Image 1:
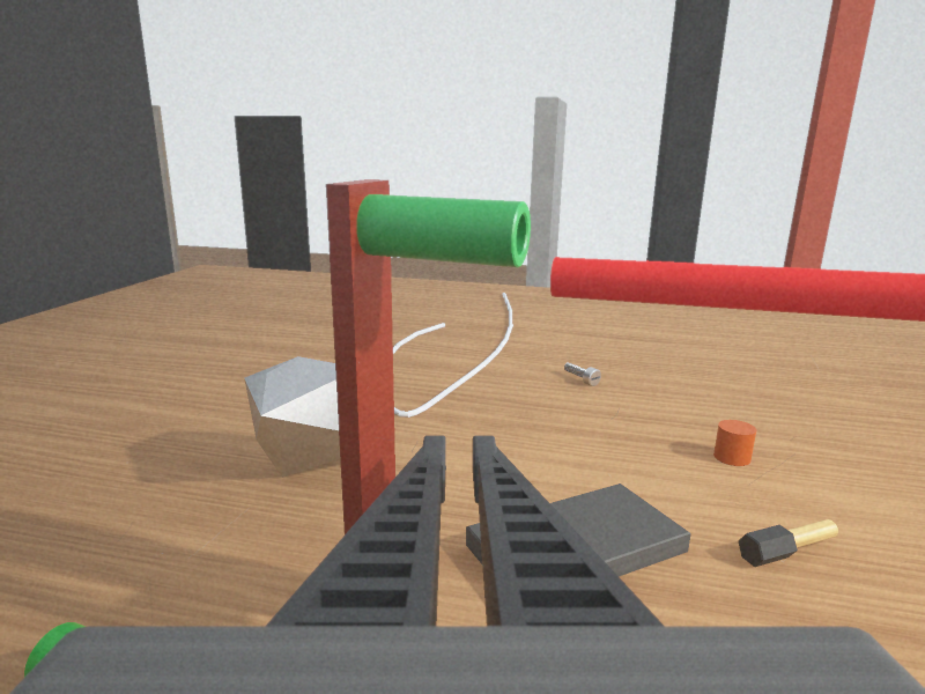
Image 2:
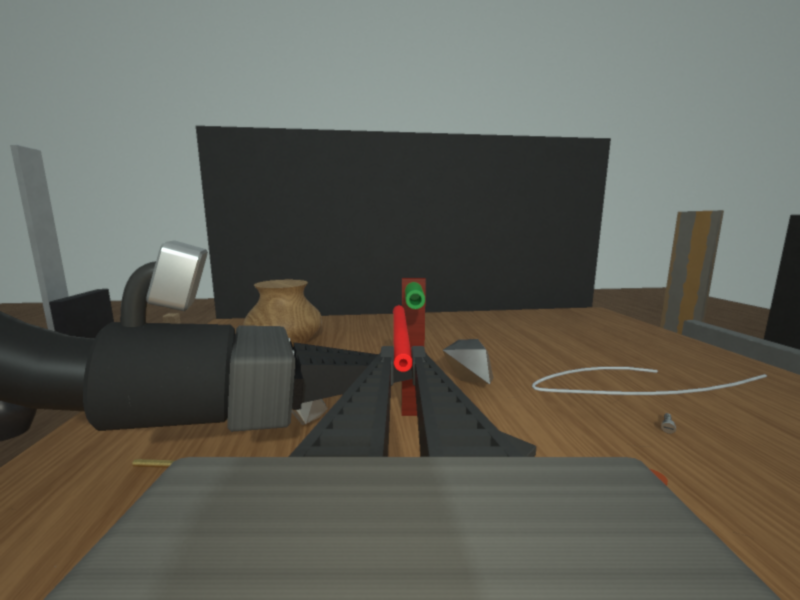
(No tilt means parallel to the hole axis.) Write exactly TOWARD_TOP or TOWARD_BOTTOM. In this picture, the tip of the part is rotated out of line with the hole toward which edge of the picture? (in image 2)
TOWARD_BOTTOM
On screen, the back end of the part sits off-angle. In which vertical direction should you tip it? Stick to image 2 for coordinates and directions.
Down
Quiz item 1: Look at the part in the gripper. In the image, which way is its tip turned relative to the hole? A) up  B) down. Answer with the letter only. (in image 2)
B
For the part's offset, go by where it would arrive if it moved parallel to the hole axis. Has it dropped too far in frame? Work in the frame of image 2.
Yes
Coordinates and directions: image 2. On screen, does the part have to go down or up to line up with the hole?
Up
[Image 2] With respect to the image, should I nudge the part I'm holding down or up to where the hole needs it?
up
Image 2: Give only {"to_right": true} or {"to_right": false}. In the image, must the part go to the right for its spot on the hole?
{"to_right": true}
